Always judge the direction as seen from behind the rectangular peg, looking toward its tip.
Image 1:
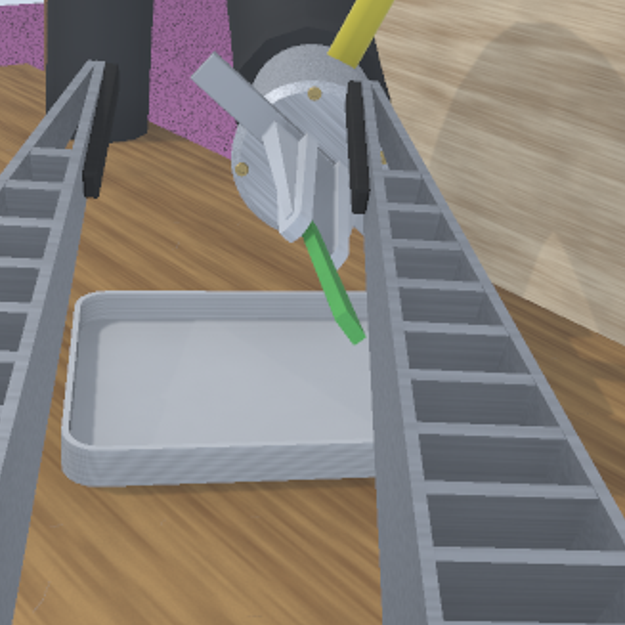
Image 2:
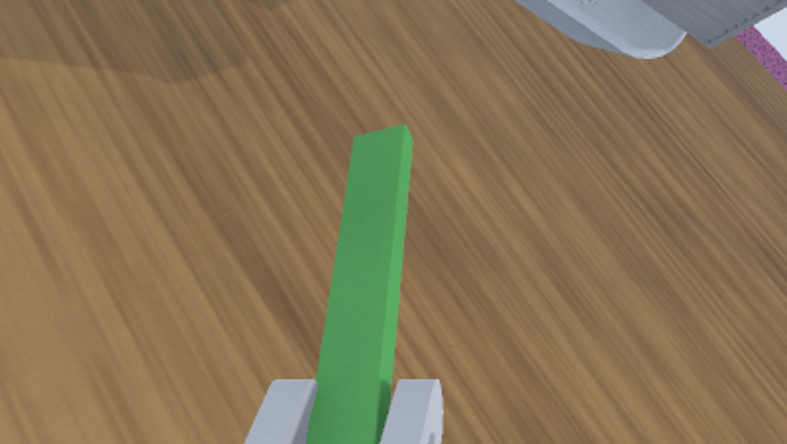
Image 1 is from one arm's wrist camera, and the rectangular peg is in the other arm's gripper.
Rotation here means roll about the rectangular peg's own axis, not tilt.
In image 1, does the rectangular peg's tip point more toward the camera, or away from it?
toward

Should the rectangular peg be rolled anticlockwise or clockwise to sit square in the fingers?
clockwise
